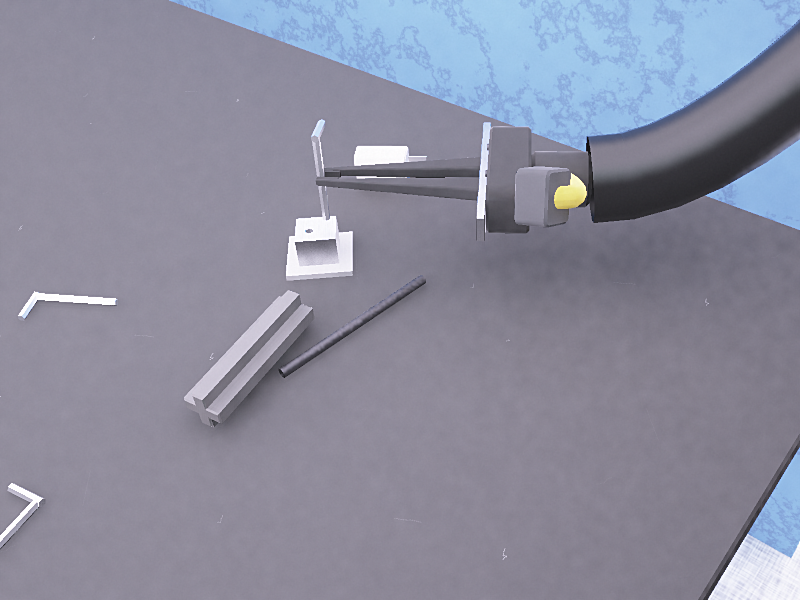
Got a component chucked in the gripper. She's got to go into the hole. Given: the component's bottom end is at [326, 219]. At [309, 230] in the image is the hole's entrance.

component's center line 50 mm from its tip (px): [318, 162]
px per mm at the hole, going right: 1.3
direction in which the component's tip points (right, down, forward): [0.07, 0.81, 0.59]
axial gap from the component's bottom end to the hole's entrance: 10.3 mm
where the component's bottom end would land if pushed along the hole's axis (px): [328, 229]
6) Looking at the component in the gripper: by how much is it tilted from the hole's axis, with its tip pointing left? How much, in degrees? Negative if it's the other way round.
1
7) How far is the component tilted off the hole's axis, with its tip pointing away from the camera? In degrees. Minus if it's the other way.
-7
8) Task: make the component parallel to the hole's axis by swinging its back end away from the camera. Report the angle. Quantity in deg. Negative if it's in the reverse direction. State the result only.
-7
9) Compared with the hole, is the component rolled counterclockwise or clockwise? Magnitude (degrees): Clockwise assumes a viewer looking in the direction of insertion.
Can't tell exactly from this view: somewhere between 48° clockwise and 1° counterclockwise. I'd look again from closer, or from another side.
